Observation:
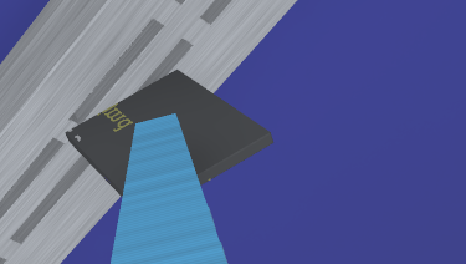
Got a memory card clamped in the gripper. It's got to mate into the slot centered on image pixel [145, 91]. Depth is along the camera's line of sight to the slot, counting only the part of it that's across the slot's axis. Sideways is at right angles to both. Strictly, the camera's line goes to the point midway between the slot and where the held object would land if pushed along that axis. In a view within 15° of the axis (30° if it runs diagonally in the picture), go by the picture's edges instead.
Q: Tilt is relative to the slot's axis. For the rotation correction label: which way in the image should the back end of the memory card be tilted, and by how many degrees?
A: Left, 11.2°
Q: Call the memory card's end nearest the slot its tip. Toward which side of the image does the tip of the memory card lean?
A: Left
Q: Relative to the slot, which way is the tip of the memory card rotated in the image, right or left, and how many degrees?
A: Left, 11.2 degrees
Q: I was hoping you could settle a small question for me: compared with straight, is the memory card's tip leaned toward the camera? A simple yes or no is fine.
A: No
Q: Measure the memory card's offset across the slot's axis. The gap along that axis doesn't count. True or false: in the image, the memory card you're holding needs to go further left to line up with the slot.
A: False
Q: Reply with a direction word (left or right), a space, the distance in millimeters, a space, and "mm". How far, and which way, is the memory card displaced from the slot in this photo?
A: left 4.8 mm
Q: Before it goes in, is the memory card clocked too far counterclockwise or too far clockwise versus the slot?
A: clockwise
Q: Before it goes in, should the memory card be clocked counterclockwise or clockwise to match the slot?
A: counterclockwise
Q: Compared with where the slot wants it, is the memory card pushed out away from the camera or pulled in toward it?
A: Pulled in
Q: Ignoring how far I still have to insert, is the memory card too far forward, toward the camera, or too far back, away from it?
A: It's too far forward.
